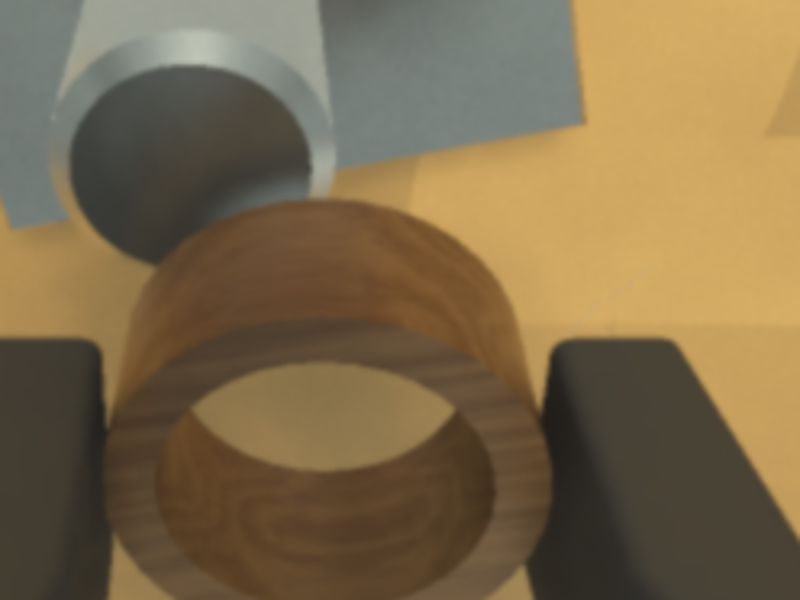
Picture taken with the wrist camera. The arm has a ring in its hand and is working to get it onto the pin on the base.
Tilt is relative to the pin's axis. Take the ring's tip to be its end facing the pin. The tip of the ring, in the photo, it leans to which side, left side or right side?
right
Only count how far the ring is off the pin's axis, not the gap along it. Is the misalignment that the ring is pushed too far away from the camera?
Yes
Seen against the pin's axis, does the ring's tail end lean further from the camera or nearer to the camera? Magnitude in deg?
0°
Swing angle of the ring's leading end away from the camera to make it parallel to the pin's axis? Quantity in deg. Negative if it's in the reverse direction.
0
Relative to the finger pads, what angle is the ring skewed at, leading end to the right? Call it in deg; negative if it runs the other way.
3
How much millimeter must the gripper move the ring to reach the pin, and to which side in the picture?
10.8 mm to the left
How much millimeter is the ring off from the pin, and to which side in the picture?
10.8 mm to the right
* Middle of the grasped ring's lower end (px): (321, 361)
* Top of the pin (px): (190, 172)
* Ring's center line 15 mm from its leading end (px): (323, 493)
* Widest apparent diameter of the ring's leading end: 394 px
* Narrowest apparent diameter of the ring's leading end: 305 px
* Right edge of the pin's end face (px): (312, 171)
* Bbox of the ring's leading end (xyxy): [127, 196, 521, 503]
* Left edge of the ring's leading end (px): (126, 357)
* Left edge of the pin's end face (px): (69, 174)
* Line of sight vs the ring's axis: 40°
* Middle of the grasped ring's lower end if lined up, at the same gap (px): (188, 198)
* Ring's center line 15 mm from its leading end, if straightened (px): (332, 493)
